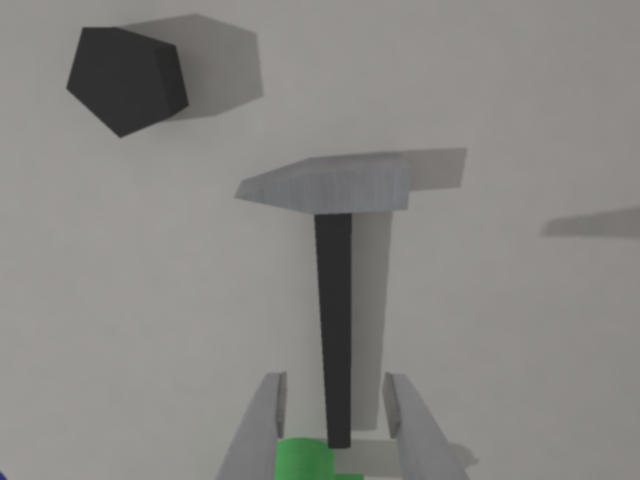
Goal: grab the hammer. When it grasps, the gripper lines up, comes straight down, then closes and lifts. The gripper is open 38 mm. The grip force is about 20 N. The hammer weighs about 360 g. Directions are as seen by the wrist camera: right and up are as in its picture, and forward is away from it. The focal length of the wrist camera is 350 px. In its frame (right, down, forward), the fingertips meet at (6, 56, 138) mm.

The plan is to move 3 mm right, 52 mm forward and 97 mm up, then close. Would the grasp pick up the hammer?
No.

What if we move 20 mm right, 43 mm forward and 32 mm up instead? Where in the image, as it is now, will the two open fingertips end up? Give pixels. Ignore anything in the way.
(334, 285) and (407, 286)

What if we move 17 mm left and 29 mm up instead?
(244, 306) and (341, 307)
